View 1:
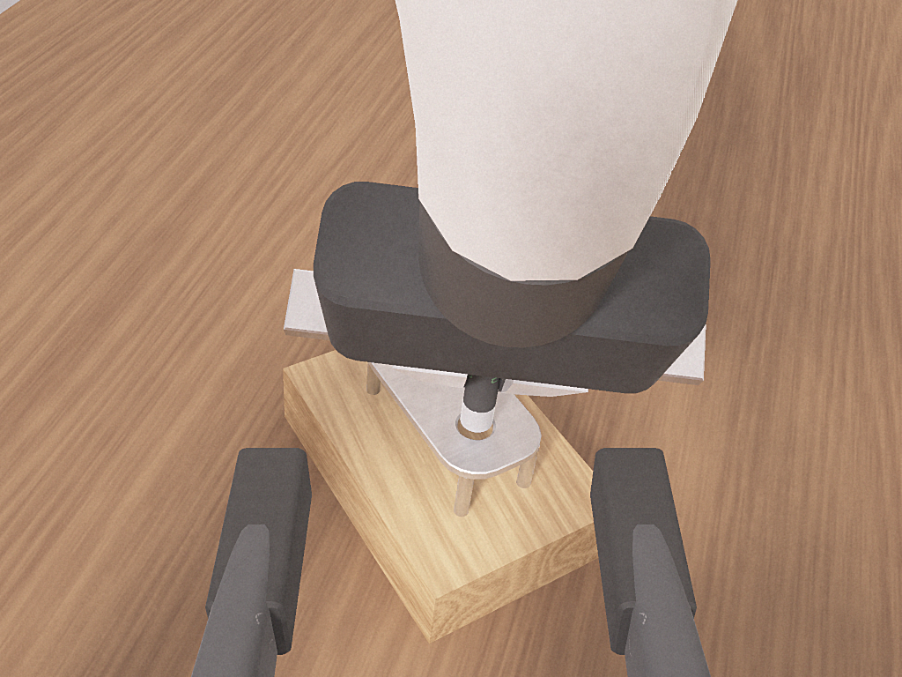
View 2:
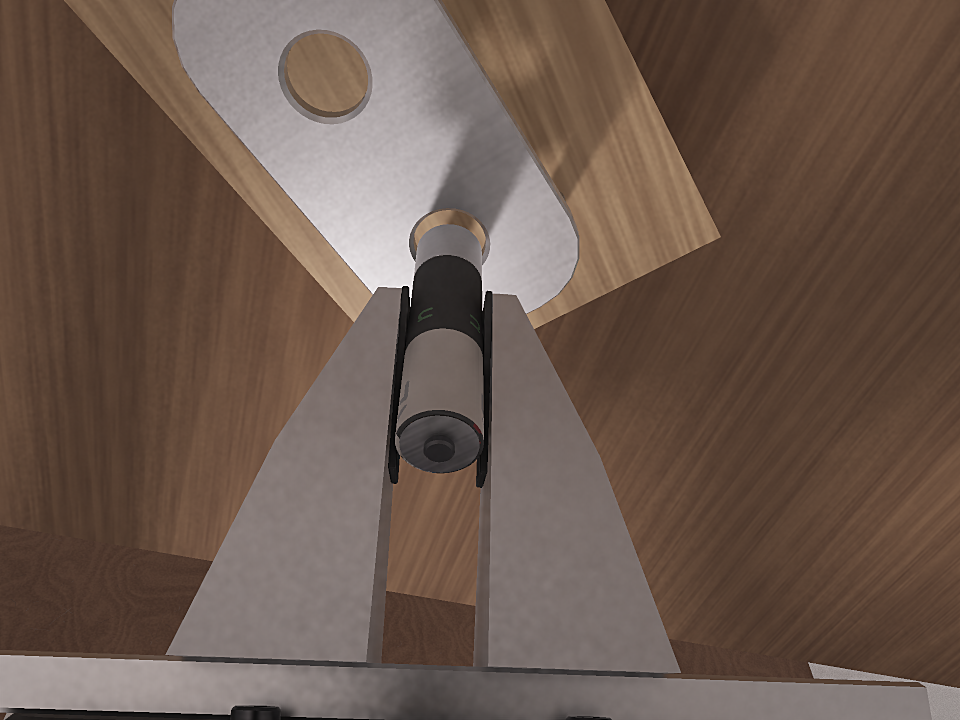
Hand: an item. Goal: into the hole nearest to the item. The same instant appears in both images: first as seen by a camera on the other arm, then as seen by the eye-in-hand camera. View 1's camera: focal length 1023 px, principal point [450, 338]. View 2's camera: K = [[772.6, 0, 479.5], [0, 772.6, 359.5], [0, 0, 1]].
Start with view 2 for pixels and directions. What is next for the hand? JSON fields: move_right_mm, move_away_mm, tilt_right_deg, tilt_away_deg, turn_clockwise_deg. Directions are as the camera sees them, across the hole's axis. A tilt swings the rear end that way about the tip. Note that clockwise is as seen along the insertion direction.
{"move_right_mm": 0.0, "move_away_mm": -0.1, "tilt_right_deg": 0, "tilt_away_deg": 0, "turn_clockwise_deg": 0}
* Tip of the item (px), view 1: [476, 420]
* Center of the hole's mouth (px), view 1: [475, 424]
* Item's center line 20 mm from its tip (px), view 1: [483, 378]
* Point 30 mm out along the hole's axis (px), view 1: [486, 359]
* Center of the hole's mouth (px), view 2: [449, 244]
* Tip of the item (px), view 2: [449, 251]
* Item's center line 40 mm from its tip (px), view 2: [440, 421]
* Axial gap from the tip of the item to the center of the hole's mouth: 2 mm
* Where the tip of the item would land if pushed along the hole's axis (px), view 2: [449, 245]
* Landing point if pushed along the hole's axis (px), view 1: [475, 424]
